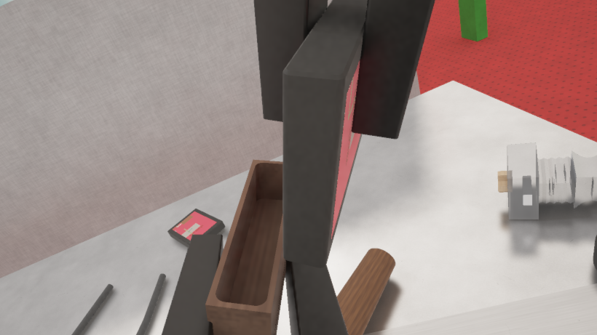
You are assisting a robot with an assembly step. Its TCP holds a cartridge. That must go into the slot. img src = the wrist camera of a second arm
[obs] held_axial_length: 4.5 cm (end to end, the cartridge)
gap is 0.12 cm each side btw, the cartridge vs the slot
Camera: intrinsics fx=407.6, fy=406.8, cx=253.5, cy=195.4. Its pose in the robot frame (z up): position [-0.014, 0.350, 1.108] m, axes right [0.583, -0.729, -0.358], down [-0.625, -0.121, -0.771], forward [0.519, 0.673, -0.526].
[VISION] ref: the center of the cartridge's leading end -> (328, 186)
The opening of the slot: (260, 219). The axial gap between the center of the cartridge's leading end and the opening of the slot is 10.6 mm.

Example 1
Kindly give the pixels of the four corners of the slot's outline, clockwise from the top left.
(256, 162), (291, 164), (265, 307), (213, 300)
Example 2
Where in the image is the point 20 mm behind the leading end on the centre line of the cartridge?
(334, 122)
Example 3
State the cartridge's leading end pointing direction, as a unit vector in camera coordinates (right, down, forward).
[0.05, 0.76, 0.64]
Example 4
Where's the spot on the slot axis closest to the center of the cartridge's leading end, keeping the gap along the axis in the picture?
(259, 189)
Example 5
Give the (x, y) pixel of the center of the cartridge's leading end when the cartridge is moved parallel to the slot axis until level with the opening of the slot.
(325, 216)
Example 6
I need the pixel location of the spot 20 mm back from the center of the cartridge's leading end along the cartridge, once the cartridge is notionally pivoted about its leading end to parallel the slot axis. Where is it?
(336, 120)
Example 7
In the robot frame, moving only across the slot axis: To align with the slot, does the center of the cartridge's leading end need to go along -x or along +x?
-x
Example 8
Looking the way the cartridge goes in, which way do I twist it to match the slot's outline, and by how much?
Counterclockwise, 10°
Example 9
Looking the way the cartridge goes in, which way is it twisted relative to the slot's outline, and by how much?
Clockwise, 10°
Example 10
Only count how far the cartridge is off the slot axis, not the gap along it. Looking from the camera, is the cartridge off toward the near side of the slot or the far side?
Far side
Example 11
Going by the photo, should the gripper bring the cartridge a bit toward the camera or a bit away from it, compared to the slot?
A bit toward the camera, 2.8 mm.
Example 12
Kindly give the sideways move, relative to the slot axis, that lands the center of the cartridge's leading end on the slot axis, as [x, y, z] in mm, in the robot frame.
[-11.8, 13.6, 6.4]
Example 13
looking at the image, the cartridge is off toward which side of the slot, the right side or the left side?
the right side
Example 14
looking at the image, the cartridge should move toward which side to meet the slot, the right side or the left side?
the left side
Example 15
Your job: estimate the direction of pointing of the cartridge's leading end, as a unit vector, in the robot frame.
[-0.12, 0.31, -0.94]
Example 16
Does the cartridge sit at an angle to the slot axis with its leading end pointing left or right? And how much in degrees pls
1° right
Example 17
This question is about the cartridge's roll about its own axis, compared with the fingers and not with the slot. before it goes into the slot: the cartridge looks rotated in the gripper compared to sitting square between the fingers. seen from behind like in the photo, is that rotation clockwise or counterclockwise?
counterclockwise
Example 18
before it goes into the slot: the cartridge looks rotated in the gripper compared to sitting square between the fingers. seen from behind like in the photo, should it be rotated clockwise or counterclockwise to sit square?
clockwise
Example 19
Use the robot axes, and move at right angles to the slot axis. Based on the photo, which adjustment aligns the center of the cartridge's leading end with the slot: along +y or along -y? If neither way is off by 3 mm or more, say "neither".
+y
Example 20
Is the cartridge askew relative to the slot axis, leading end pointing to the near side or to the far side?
Far side
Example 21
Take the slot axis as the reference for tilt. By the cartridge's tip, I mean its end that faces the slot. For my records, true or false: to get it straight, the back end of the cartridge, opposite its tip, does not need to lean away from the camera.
False
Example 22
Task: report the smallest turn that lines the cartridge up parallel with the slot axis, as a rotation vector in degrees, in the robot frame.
[-1, 3, 1]
